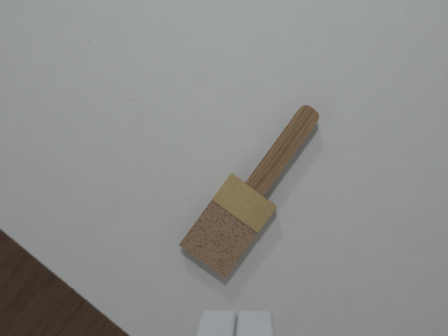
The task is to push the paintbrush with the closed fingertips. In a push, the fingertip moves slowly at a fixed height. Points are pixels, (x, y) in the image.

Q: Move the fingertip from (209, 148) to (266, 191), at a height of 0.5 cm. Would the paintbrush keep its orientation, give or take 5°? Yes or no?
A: No
